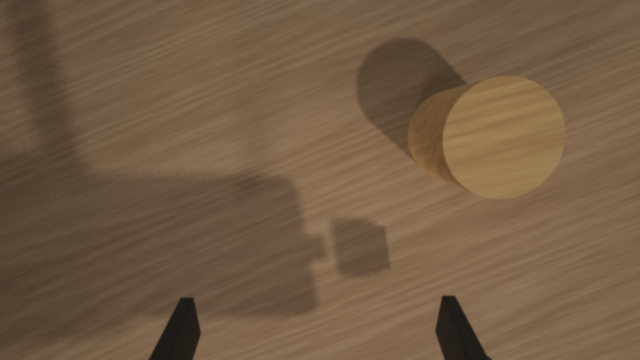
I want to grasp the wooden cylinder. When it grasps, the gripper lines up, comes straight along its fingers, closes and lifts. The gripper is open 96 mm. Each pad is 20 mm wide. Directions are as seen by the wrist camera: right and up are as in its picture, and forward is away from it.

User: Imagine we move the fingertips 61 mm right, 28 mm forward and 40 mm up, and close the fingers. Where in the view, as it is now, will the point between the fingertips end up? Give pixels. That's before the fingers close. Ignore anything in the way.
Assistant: (447, 209)

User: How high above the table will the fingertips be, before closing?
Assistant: 7 mm

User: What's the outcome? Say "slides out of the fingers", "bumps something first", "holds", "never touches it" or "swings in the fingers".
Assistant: never touches it

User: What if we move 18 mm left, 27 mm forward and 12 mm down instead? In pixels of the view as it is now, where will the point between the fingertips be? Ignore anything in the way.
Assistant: (280, 321)
